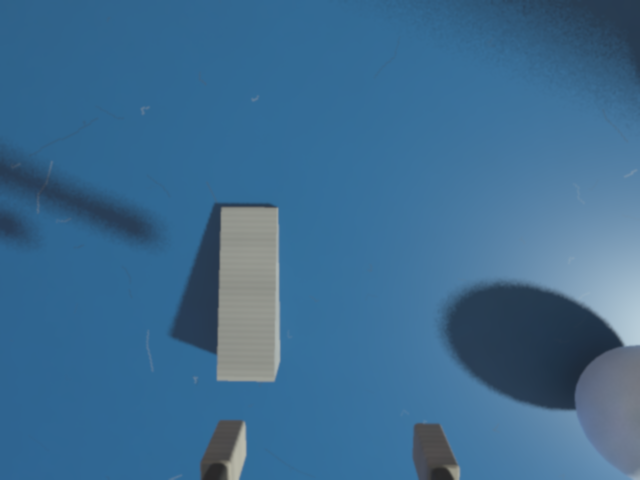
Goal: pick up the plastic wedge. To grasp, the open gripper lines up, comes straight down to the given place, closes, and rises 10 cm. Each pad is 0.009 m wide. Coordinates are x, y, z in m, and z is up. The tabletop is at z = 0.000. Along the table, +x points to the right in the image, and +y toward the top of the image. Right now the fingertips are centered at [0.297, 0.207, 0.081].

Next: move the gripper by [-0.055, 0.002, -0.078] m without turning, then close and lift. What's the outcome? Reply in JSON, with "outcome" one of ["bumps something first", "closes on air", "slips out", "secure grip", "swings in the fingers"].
{"outcome": "bumps something first"}

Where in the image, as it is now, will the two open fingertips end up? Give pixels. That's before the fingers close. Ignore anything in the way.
[166, 328] and [265, 329]

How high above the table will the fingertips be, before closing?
0.003 m

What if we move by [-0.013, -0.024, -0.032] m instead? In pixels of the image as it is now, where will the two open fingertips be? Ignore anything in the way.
[231, 440] and [359, 442]

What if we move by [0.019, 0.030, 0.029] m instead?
[303, 401] and [537, 404]

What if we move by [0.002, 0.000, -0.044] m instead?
[273, 367] and [395, 368]

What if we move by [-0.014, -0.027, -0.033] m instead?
[229, 444] and [355, 447]

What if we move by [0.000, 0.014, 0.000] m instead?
[244, 394] and [414, 397]

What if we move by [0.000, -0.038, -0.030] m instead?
[265, 475] and [392, 477]
